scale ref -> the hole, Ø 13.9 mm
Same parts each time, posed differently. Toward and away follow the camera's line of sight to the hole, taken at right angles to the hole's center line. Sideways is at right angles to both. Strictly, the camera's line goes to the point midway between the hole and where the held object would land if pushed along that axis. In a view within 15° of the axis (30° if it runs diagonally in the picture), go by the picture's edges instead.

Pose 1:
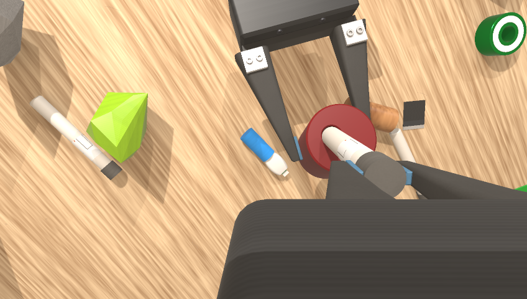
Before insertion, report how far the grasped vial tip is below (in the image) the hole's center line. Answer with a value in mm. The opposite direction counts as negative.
+1.5
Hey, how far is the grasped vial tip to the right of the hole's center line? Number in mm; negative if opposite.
-1.6
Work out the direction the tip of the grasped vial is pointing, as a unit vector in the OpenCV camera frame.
[0.01, -0.20, 0.98]
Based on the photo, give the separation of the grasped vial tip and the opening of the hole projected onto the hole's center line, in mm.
4.6

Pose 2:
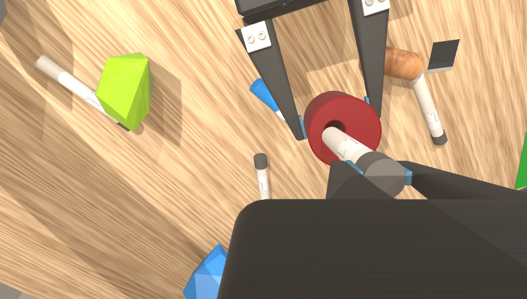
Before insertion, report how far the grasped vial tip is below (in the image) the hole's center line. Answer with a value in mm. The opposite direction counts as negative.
+3.5
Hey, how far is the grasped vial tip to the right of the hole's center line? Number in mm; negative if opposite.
-2.3
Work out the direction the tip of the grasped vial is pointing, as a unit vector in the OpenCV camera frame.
[0.01, -0.20, 0.98]
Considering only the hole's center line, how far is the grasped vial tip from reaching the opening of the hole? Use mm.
Hard to tell when looking along the axis: roughly 0 to 19 mm. A side view would help.

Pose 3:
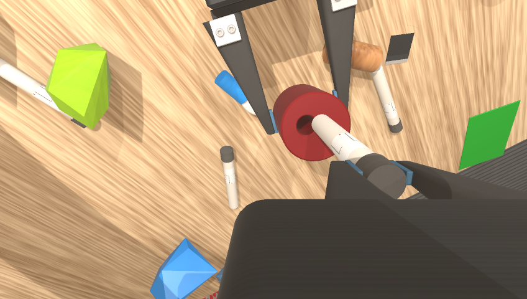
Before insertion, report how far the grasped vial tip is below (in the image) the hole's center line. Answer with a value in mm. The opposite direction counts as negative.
-2.4
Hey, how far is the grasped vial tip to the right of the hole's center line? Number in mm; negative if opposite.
+8.4
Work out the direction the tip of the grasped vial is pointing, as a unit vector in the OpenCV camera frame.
[-0.07, -0.30, 0.95]
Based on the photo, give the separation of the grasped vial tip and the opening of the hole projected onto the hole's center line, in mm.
5.6

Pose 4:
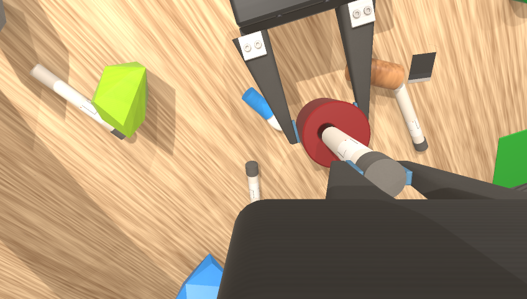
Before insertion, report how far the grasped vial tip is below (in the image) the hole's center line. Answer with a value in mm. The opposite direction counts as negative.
0.0
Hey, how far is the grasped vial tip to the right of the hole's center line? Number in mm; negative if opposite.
0.0
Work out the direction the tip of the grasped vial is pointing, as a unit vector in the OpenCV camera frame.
[0.01, -0.20, 0.98]
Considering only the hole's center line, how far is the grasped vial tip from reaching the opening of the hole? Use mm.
Hard to tell when looking along the axis: roughly 9 to 33 mm. A side view would help.

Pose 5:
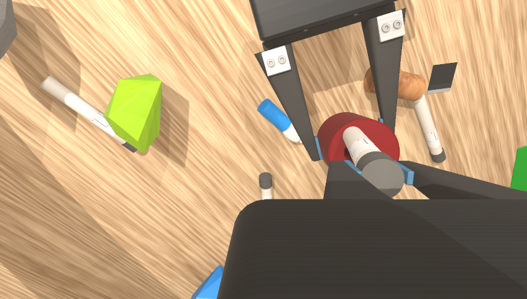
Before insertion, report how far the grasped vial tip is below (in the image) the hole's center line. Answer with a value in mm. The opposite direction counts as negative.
-11.9
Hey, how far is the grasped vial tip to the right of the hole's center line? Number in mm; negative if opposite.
-2.8
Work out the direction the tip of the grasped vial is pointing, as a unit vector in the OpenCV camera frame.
[0.16, -0.20, 0.97]
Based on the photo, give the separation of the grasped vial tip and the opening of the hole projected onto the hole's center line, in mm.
2.6

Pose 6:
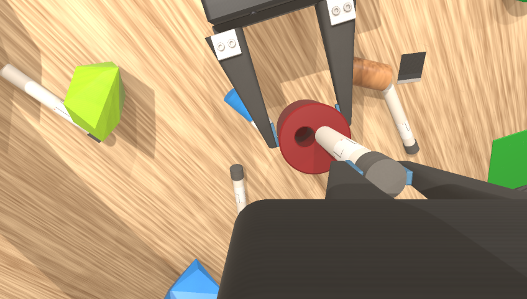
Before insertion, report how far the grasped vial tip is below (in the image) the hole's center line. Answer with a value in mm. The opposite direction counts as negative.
-1.3
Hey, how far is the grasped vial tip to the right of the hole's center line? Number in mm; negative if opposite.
+12.9
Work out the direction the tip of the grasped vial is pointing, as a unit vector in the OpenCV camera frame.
[-0.04, -0.20, 0.98]
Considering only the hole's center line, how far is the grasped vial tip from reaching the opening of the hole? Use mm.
Hard to tell when looking along the axis: roughly 0 to 18 mm. A side view would help.

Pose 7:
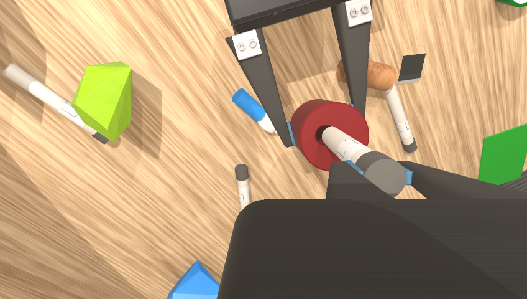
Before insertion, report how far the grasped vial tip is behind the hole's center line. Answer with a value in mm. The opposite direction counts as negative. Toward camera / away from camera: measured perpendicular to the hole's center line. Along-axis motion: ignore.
+1.7
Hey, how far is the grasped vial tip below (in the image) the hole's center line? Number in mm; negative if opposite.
-1.6
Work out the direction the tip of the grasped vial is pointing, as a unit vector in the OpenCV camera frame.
[0.01, -0.20, 0.98]
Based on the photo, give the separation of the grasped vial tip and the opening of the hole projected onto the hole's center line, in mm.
6.4

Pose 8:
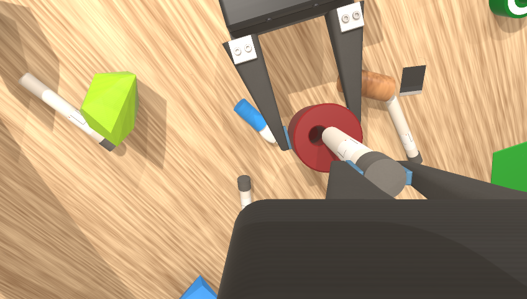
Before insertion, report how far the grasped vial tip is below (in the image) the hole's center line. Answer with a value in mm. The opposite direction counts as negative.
-0.4
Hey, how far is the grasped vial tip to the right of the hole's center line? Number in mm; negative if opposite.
+6.9
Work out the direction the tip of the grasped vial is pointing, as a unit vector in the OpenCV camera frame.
[0.01, -0.20, 0.98]
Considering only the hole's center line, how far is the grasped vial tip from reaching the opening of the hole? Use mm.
Hard to tell when looking along the axis: roughly 3 to 27 mm. A side view would help.
